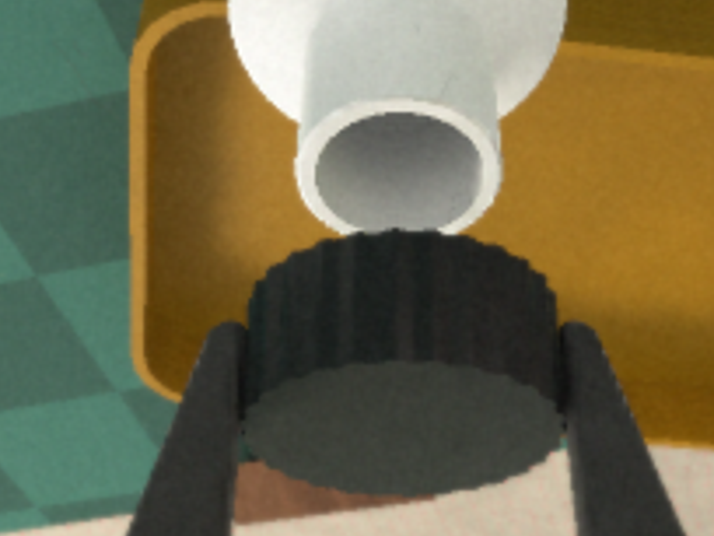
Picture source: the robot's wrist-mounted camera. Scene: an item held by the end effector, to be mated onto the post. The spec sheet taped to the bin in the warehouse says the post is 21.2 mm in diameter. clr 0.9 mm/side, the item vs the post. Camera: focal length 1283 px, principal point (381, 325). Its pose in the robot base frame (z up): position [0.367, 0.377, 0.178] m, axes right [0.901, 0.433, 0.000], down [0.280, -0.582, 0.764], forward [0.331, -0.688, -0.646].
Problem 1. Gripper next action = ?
Tilt the item's tail end 10.8° toward the viewer, pivoting on its leading end. Move the item 2.0 mm away from the viewer. Then slide it straight on.
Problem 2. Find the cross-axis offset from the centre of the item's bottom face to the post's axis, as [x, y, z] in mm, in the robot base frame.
[0.8, -1.8, 0.0]
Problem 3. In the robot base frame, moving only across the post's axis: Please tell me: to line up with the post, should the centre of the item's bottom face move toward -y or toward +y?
-y
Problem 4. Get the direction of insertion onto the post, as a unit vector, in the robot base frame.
[0.00, 0.00, -1.00]
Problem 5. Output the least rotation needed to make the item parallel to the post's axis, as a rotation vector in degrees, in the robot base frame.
[-10, -4, 0]
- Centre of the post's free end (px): (399, 177)
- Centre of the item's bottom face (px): (402, 314)
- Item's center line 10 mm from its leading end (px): (402, 413)
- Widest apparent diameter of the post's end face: 198 px
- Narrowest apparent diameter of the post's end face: 145 px
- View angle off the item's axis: 60.1°
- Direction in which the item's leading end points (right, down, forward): [0.01, -0.87, 0.49]
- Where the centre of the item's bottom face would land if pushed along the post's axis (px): (400, 163)
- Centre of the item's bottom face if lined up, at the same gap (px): (401, 328)
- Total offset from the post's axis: 2.0 mm
